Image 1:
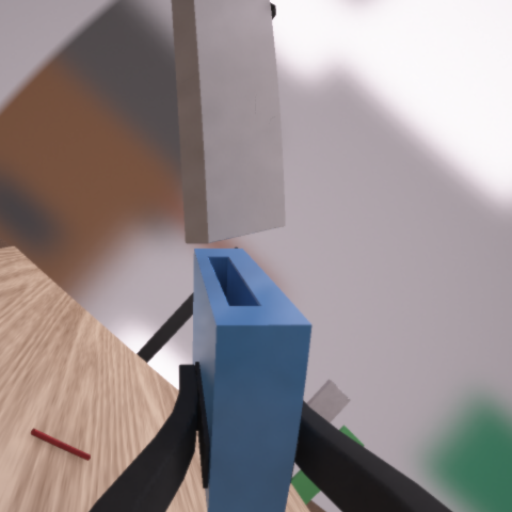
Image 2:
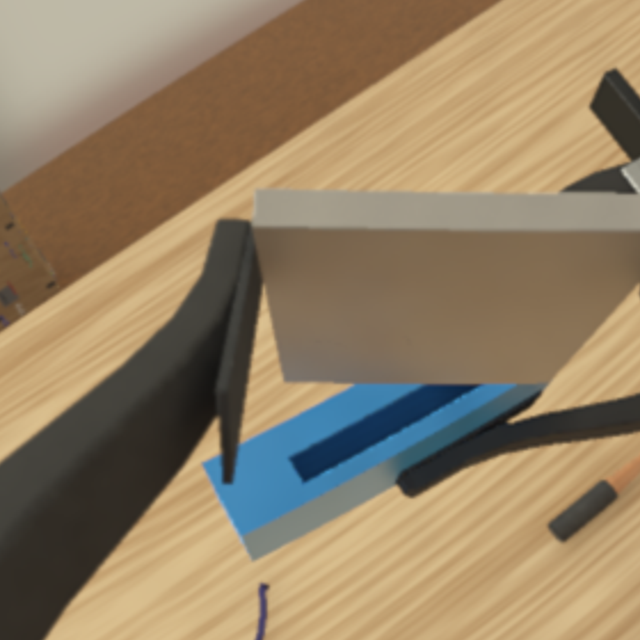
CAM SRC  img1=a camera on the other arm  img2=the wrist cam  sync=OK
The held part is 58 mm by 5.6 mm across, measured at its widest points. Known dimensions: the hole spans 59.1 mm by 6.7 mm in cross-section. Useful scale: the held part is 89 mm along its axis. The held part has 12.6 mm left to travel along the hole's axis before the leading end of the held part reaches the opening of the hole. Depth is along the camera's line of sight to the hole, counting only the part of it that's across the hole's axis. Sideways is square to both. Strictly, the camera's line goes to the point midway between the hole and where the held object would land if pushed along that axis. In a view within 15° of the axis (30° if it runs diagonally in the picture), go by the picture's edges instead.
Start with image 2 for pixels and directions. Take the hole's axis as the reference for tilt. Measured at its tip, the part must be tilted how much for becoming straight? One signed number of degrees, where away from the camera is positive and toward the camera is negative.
-4.7°

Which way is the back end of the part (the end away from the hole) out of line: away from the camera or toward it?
Toward it

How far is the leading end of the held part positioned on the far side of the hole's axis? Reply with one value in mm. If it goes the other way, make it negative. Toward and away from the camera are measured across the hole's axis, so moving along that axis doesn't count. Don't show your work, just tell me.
+4.7

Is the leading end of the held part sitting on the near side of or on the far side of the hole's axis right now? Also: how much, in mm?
far side, 4.7 mm

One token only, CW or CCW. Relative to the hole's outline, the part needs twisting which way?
CCW

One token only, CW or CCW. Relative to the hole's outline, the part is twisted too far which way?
CW
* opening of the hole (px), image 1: [228, 275]
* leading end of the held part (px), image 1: [245, 232]
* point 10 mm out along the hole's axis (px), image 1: [229, 240]
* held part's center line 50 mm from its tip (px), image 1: [235, 54]
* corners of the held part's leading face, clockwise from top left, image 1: [185, 243], [269, 226], [285, 226], [208, 243]
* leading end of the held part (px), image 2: [417, 372]
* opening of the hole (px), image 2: [410, 409]
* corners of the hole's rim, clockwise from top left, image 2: [289, 457], [508, 337], [523, 360], [303, 483]
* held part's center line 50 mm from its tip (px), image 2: [442, 302]
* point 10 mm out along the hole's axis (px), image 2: [415, 396]
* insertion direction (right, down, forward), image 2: [-0.05, 0.54, 0.84]
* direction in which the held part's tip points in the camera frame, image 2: [-0.02, 0.47, 0.88]
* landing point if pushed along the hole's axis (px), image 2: [411, 389]
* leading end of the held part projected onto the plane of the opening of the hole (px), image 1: [244, 278]
